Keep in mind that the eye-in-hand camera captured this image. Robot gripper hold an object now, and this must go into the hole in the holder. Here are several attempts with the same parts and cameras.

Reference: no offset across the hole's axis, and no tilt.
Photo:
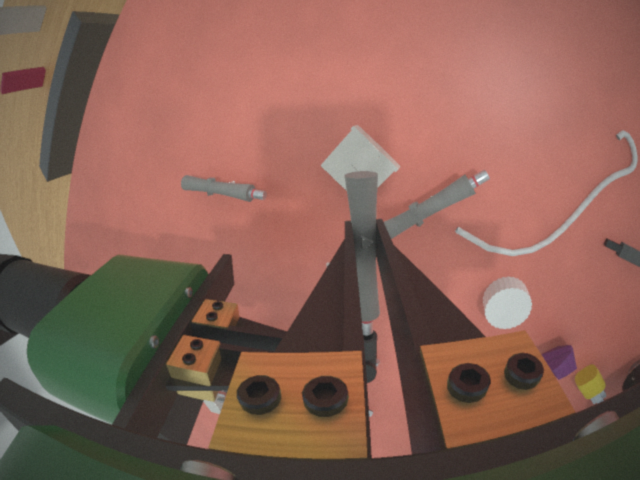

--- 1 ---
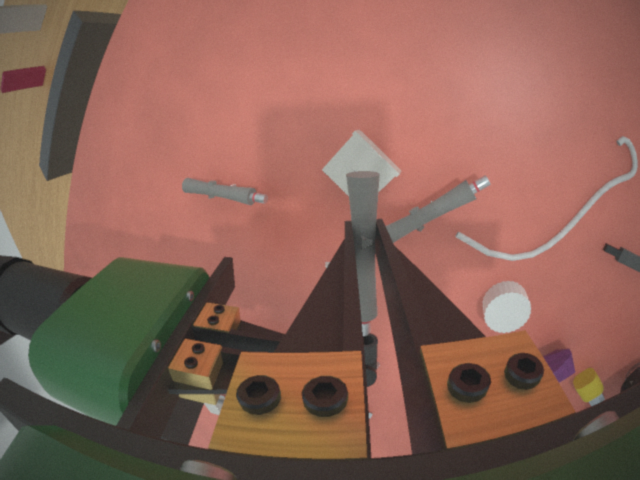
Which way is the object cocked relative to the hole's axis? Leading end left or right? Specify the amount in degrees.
1 deg left
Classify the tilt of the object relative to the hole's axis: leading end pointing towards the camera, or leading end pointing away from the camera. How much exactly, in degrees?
0 deg
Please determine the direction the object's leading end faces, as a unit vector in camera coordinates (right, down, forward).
[0.07, 0.91, 0.40]
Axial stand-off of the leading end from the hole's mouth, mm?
4 mm

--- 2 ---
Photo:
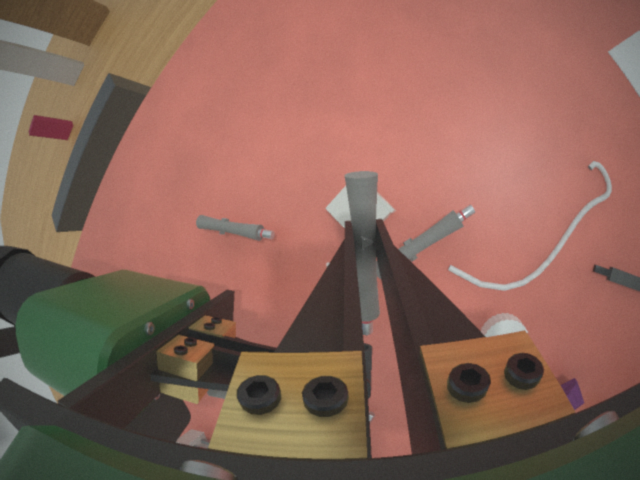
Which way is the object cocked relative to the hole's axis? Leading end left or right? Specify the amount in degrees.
1 deg right
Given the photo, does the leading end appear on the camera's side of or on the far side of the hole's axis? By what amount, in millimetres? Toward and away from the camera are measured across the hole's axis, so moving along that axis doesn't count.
1 mm to the far side
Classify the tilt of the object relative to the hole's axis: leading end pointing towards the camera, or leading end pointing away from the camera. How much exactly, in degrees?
20 deg away
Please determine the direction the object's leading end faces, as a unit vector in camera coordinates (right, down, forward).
[0.09, 0.91, 0.40]
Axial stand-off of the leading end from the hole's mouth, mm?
6 mm

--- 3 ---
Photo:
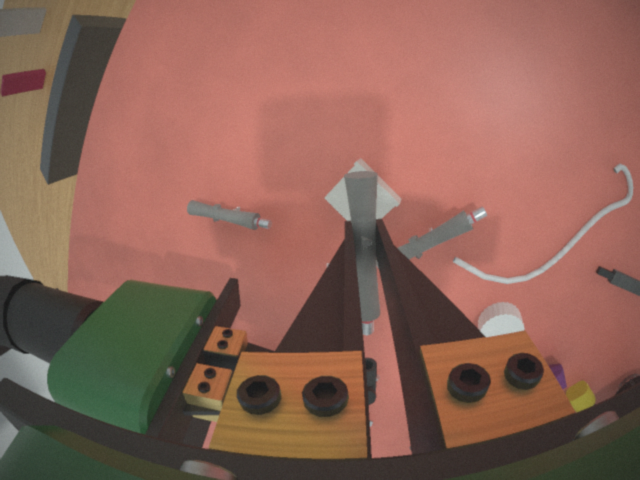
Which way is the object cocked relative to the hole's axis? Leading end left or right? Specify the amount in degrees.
0 deg
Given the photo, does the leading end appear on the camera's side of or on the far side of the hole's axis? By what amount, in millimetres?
0 mm
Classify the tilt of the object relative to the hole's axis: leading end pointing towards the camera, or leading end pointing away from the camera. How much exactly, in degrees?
0 deg
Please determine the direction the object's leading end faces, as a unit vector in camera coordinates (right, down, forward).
[0.10, 0.91, 0.40]
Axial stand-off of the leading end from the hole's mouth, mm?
19 mm

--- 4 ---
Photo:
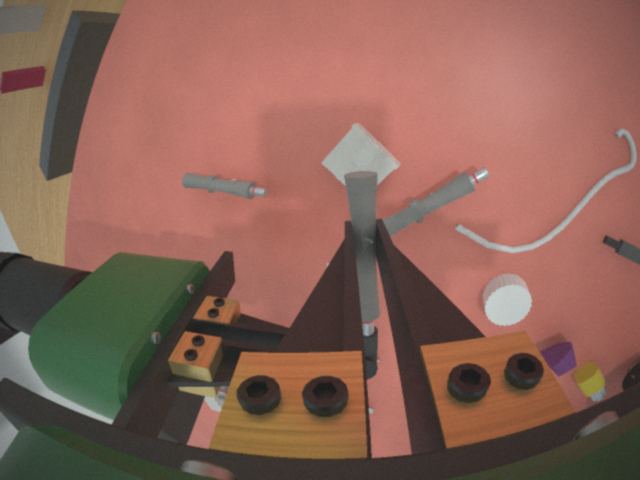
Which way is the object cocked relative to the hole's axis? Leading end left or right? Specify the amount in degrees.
0 deg
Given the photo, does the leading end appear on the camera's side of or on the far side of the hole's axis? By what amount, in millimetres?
2 mm to the camera's side
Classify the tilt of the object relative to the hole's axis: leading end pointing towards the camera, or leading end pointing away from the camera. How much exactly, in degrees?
0 deg
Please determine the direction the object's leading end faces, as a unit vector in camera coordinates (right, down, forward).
[0.10, 0.91, 0.40]
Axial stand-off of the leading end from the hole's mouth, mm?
1 mm

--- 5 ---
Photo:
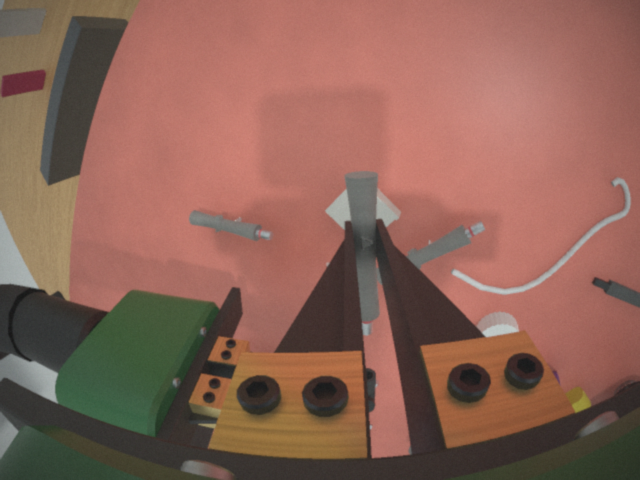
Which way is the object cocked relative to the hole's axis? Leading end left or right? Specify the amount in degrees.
0 deg
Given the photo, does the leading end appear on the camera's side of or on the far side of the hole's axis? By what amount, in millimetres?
0 mm
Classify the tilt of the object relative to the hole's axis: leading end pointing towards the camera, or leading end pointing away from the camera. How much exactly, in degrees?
0 deg
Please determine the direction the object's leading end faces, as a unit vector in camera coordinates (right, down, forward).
[0.09, 0.91, 0.40]
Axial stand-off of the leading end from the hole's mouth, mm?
26 mm

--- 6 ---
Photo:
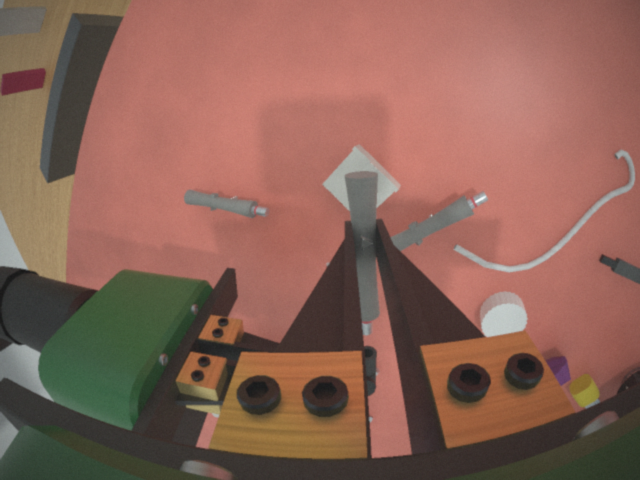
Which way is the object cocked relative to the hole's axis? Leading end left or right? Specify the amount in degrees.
0 deg
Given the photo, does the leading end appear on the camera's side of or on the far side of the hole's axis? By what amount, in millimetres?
0 mm
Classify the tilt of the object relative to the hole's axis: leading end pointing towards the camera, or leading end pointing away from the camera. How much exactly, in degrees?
0 deg
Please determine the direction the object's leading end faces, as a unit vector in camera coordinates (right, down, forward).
[0.09, 0.91, 0.40]
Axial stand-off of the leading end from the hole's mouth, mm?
12 mm

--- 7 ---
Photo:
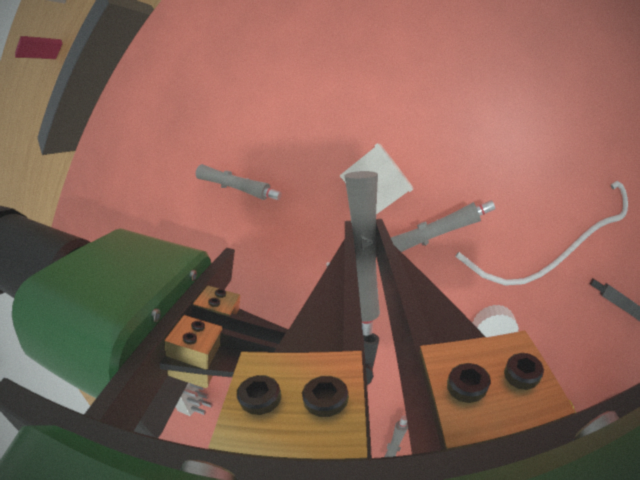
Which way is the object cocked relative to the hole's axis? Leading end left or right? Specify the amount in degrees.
8 deg right
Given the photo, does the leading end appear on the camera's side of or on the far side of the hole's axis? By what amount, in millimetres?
3 mm to the camera's side
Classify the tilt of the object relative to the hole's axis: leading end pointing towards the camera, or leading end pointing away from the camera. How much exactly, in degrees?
7 deg away
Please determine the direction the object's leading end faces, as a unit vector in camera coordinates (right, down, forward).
[0.09, 0.91, 0.40]
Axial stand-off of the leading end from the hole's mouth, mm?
5 mm
